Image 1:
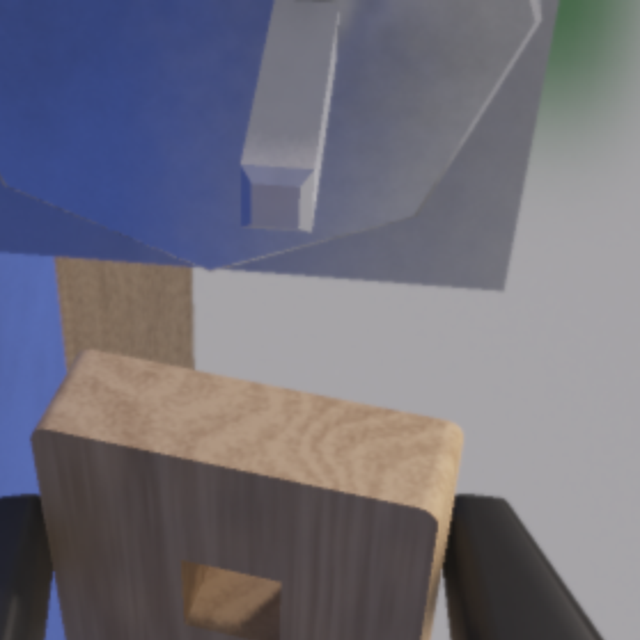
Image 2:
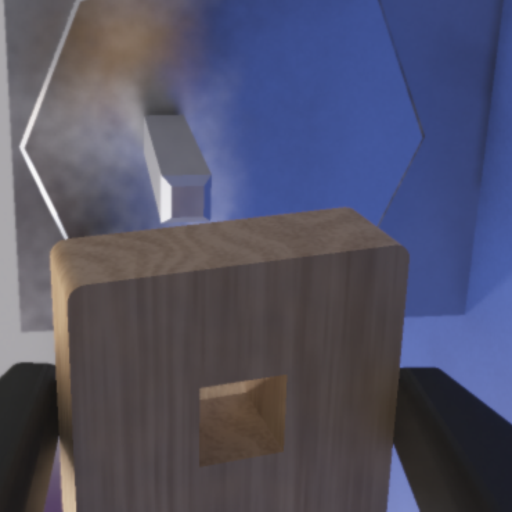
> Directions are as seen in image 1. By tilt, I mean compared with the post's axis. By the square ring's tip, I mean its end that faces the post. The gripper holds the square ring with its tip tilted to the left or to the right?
The tip is tilted to the right.
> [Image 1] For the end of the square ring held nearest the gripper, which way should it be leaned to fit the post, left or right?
right
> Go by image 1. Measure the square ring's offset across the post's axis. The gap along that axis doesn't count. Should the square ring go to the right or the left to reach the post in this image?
The left
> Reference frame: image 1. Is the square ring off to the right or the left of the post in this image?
The right
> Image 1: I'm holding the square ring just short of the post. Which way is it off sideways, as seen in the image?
Right.
